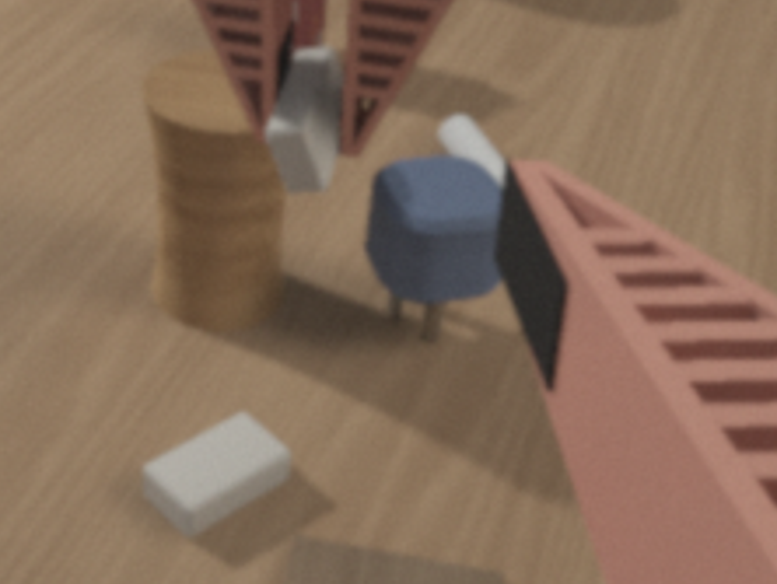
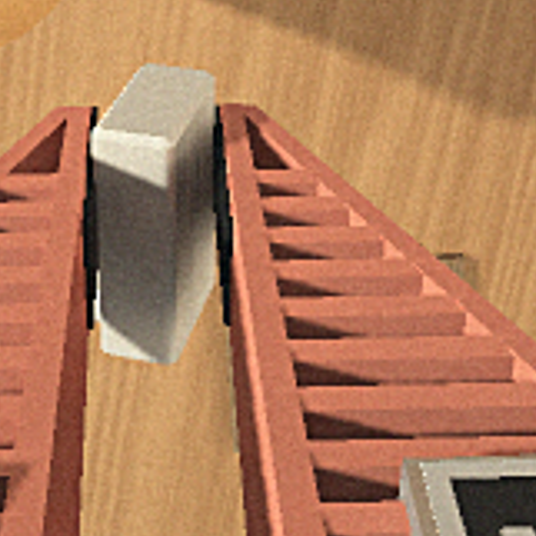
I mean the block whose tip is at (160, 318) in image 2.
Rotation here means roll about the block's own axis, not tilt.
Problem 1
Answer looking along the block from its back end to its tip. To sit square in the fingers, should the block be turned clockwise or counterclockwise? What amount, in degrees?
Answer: counterclockwise, 18.6 degrees
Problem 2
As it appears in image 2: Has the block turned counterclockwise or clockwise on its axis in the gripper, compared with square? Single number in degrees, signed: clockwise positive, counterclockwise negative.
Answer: +18.6
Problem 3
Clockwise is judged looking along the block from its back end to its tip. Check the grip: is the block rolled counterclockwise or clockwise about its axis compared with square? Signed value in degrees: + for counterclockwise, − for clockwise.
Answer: -18.6
